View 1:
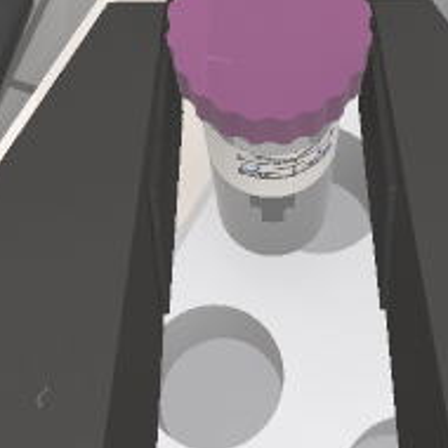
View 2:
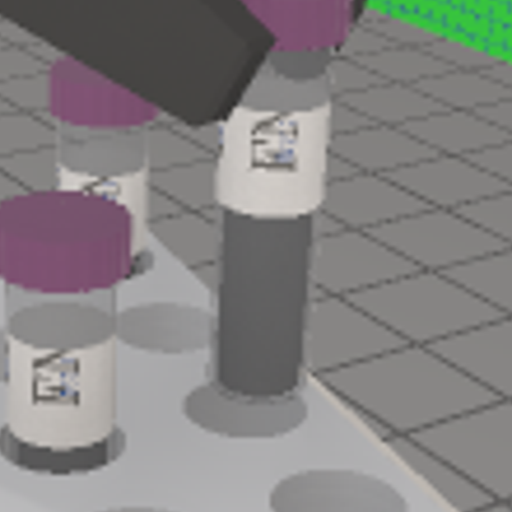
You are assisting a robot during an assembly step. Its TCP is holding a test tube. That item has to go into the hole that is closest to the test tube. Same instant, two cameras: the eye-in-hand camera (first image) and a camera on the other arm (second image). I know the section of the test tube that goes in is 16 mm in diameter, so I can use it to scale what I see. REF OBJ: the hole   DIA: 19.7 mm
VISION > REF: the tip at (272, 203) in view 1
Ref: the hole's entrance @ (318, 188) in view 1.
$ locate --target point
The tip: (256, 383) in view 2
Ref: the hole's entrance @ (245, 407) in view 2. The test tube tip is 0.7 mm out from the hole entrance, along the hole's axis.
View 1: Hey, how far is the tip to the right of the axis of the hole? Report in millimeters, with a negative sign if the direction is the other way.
-7

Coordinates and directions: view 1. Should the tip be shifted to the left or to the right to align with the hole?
right

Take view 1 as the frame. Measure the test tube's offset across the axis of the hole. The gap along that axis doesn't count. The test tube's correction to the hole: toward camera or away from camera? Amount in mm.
Away from camera, 3 mm.

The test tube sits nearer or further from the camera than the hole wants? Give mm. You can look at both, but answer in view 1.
Nearer, 3 mm.

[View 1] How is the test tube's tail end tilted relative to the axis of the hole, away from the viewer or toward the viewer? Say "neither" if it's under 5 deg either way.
neither

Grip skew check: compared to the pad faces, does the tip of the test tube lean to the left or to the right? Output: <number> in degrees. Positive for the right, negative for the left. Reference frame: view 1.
0
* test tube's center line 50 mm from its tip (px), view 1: (270, 79)
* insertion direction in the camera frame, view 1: [0.00, 0.41, 0.91]
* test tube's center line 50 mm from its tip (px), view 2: (276, 81)
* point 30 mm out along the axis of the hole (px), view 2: (256, 230)
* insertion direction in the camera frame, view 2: [-0.04, 0.87, 0.49]
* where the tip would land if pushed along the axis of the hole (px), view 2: (256, 387)
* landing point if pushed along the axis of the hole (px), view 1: (272, 204)

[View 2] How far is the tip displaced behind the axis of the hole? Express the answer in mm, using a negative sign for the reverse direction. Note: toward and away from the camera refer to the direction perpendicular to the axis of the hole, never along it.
+7

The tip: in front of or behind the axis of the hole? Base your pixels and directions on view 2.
behind

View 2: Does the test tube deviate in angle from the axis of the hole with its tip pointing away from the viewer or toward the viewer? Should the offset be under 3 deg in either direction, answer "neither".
neither
